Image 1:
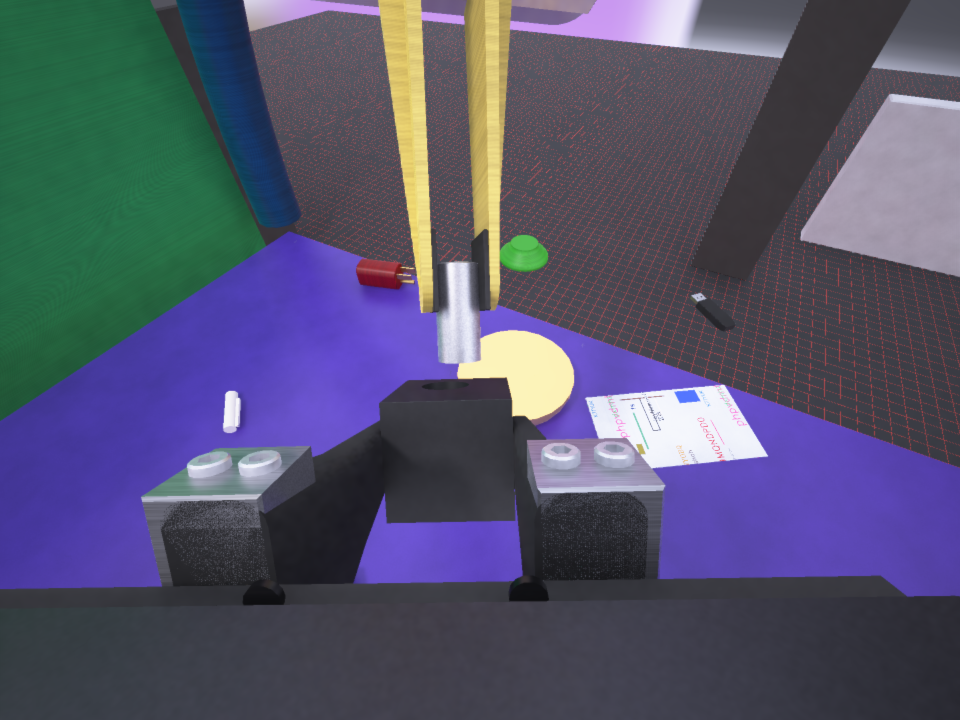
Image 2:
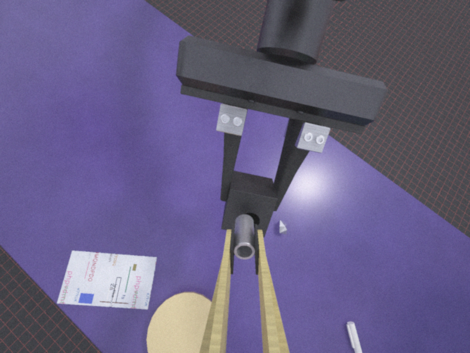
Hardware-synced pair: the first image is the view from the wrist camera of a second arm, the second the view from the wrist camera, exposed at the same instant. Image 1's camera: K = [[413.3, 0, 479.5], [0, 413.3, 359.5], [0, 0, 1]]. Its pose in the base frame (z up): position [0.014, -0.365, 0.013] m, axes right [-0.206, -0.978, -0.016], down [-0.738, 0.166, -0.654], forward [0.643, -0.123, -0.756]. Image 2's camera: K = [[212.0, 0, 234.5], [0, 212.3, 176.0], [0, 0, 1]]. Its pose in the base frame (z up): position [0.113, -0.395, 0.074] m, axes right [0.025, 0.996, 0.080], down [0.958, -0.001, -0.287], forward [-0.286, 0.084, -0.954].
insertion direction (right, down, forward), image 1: [0.04, 0.99, 0.11]
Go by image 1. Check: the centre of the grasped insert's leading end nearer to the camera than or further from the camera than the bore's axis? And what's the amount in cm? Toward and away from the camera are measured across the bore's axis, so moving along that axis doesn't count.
0.50 cm nearer
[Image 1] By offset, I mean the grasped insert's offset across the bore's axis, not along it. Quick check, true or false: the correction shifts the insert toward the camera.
False
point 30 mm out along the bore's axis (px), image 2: (250, 248)
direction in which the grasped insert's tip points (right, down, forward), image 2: [0.04, -0.41, 0.91]
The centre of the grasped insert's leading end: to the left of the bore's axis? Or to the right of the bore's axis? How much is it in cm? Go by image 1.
0.51 cm right
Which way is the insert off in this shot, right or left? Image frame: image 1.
It's off to the right.
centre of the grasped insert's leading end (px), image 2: (244, 222)
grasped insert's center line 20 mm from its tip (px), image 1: (457, 297)
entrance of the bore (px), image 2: (249, 220)
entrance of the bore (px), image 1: (445, 385)
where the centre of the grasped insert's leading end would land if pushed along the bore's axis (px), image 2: (244, 215)
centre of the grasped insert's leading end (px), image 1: (459, 360)
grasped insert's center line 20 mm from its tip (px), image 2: (244, 240)
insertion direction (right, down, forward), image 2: [0.04, -0.43, 0.90]
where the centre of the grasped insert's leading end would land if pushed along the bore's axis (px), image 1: (461, 387)
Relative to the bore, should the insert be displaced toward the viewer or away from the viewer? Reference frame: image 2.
Away from the viewer
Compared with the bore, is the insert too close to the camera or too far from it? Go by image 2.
Too close
